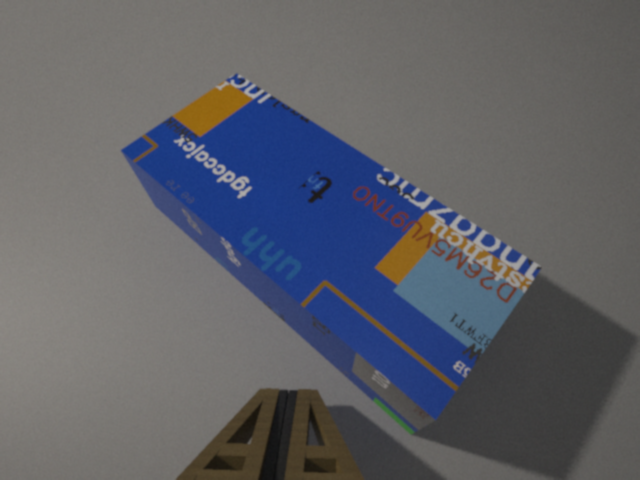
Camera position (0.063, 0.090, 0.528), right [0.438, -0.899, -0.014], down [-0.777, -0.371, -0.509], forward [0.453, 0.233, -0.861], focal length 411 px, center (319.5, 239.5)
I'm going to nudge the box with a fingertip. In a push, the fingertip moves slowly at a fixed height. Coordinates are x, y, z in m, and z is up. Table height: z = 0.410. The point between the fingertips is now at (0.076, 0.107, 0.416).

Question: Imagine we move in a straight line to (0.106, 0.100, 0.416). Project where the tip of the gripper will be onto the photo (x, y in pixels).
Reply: (357, 307)

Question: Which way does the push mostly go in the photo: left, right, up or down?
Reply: up

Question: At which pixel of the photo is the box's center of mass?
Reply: (312, 231)

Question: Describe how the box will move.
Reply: It slides, and turns counterclockwise by about 15° (seen from above).
